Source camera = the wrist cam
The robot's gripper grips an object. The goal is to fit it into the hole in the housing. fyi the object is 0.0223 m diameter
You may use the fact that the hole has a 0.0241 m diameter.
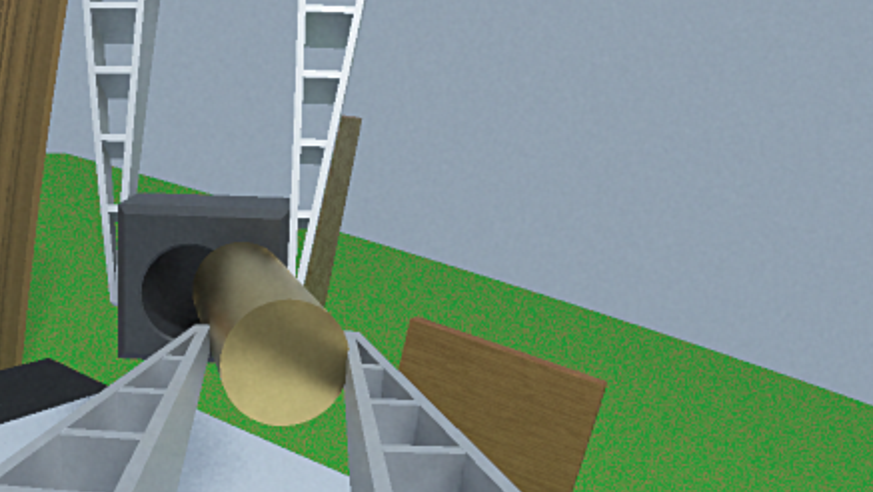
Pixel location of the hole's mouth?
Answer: (189, 295)
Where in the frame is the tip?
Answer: (240, 289)
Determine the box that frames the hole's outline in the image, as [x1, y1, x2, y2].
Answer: [141, 246, 238, 342]
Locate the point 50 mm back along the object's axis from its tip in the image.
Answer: (278, 350)
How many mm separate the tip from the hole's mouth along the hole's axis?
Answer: Can't tell exactly when looking along the axis: about 0 to 16 mm. A look from the side would help.
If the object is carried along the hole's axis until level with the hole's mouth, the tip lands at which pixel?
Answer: (243, 280)
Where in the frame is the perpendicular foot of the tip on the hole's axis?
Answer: (183, 305)
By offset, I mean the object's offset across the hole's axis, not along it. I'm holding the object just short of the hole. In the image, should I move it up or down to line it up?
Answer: down
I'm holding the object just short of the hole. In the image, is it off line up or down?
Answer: up
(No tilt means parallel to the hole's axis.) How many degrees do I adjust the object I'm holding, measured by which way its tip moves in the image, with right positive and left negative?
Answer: 11°
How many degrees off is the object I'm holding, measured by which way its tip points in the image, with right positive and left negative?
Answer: -11°
